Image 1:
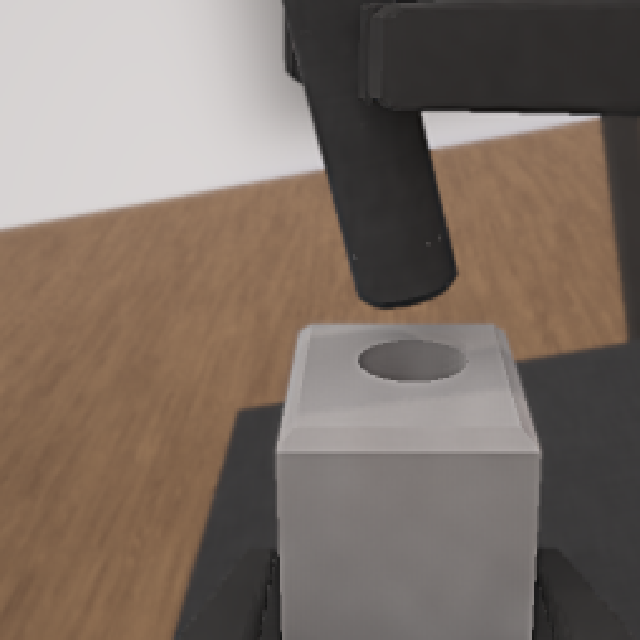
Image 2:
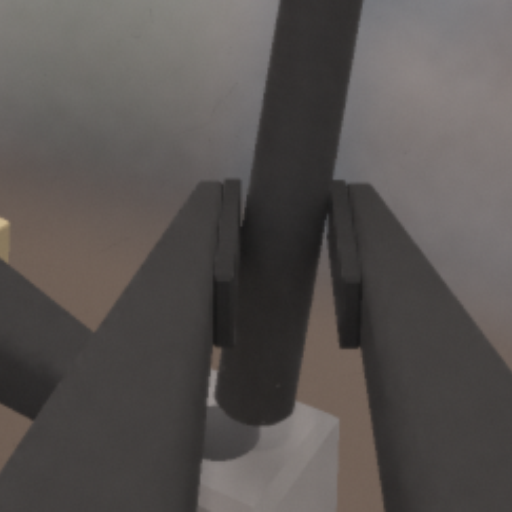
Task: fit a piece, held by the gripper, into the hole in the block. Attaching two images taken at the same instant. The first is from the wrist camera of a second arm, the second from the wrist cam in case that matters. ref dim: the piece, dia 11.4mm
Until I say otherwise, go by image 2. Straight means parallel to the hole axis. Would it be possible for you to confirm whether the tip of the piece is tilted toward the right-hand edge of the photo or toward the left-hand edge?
It is tilted toward the left-hand edge.
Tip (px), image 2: (252, 409)
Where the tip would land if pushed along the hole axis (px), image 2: (252, 443)
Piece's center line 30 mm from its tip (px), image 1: (343, 20)

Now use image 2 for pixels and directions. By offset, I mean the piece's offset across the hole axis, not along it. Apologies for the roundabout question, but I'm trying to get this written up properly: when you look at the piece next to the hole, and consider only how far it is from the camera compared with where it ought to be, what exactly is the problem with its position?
It's too close to the camera

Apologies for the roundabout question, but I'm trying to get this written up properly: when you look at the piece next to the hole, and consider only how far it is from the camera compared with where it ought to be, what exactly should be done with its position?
Move it farther from the camera
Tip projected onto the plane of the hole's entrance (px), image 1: (409, 342)
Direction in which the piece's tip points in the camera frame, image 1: [0.23, 0.94, 0.26]
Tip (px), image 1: (409, 294)
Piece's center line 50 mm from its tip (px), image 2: (311, 55)
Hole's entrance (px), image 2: (220, 431)
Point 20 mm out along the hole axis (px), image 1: (414, 176)
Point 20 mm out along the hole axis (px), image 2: (220, 306)
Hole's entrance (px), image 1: (412, 360)

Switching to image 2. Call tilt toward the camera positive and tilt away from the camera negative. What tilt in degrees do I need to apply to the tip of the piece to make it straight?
-10.3°

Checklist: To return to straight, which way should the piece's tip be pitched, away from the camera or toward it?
The tip should be pitched 10.3° away from the camera.

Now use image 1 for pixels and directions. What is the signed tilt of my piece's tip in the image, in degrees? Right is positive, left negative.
13.5°

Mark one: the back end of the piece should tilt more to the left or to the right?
right
